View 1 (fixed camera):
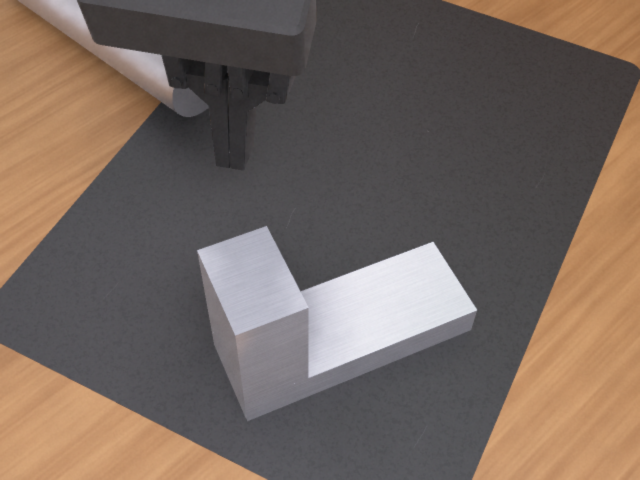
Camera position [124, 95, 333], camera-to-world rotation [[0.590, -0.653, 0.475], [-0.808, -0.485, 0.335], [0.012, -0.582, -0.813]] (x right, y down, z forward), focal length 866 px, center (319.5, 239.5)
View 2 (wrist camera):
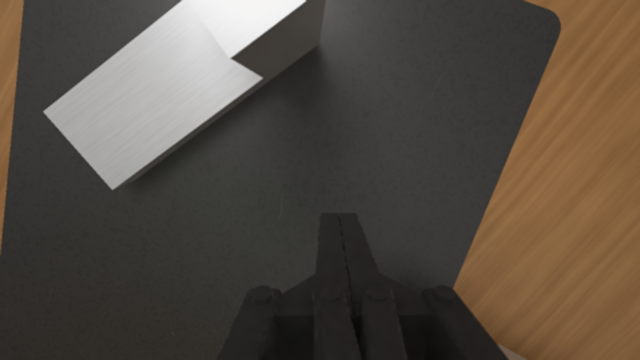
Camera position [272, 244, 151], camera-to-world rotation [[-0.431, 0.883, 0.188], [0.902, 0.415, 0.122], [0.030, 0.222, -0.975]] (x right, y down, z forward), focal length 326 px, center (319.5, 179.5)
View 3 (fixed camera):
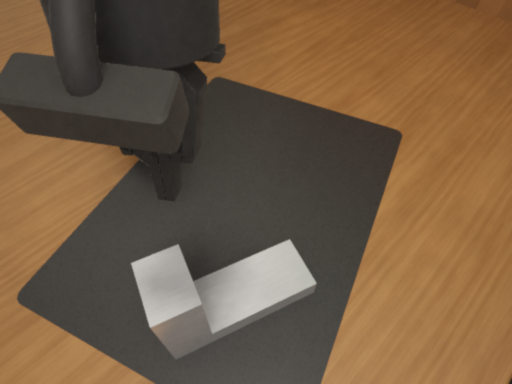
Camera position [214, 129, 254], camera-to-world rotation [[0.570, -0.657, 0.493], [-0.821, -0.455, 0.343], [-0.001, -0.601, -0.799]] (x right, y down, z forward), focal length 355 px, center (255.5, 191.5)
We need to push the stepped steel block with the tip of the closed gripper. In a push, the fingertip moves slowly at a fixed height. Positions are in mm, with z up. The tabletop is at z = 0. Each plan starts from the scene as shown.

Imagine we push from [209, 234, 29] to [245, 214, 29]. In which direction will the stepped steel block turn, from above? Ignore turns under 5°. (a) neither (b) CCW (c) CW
a

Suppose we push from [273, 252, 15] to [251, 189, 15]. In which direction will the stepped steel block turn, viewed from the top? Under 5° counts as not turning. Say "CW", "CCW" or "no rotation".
CCW

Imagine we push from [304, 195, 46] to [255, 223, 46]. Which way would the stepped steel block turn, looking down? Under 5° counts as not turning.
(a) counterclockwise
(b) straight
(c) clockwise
a

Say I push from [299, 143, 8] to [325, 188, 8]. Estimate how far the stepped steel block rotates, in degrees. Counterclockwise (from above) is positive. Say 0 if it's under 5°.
34

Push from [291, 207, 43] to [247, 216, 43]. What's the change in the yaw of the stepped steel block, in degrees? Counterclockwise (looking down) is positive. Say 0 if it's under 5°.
17

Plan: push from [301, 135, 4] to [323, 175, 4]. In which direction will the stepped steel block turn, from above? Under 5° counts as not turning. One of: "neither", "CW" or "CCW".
CCW

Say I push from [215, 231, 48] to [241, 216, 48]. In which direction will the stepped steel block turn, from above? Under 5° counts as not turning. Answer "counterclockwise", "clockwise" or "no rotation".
no rotation

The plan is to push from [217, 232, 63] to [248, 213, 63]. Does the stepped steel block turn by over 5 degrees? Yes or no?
No

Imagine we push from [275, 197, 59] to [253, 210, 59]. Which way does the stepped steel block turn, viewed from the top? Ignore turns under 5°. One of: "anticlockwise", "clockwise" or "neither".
neither
